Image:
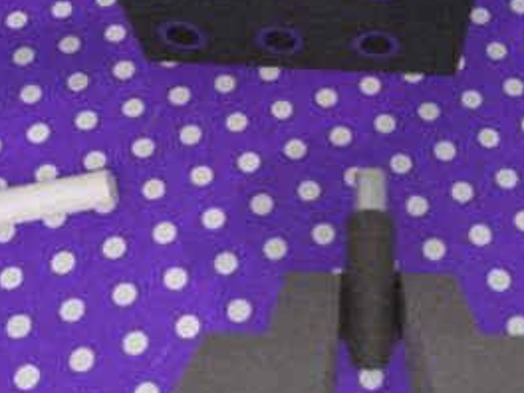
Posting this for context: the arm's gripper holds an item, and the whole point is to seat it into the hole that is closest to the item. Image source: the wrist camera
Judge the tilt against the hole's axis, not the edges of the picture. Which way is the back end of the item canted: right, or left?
It's canted right.
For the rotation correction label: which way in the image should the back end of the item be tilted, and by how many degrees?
Left, 2°
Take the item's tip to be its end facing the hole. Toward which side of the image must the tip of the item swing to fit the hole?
Right
